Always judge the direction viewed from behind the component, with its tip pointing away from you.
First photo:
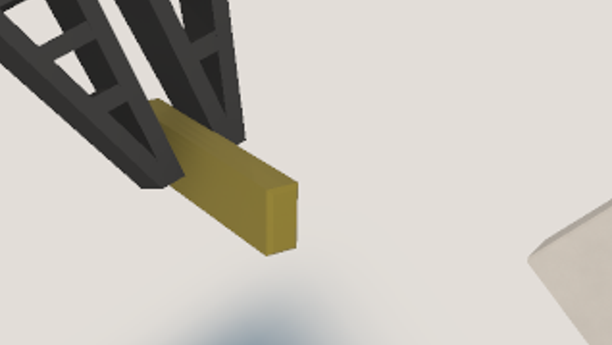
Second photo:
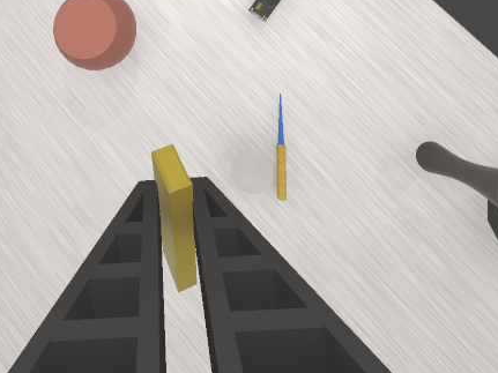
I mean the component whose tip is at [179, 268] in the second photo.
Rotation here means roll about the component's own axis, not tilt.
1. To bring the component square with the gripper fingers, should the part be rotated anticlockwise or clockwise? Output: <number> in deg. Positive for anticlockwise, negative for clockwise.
-18

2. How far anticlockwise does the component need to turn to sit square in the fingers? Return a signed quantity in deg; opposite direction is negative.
-18
